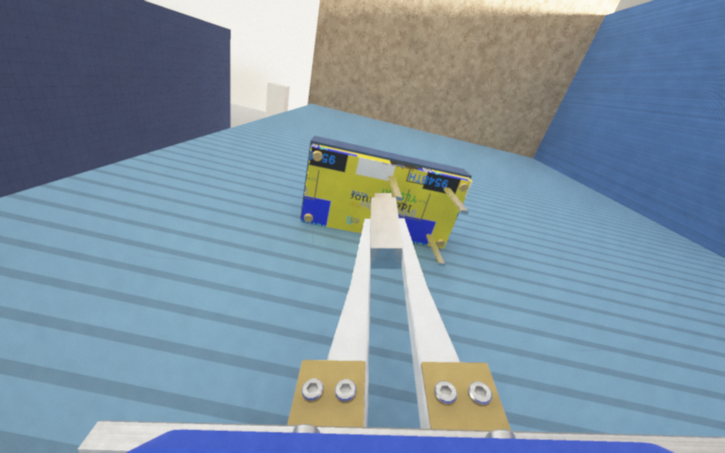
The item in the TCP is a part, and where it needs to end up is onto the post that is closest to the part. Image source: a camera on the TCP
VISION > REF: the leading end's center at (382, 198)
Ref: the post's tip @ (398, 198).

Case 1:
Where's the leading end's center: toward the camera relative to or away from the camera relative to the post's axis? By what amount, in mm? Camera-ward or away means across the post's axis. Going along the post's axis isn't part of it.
toward, 3.4 mm
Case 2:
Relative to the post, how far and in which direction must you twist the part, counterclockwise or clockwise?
Twist it 14° clockwise.
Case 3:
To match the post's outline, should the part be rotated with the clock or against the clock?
with
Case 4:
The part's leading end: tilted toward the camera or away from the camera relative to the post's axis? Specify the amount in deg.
toward, 3°
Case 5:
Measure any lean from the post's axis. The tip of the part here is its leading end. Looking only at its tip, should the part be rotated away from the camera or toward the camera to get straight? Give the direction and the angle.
Away from the camera, 3°
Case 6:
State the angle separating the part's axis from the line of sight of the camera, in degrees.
27°
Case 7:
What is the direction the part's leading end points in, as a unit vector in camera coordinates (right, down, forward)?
[0.04, -0.54, 0.84]
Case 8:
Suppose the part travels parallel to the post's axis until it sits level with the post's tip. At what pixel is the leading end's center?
(382, 197)
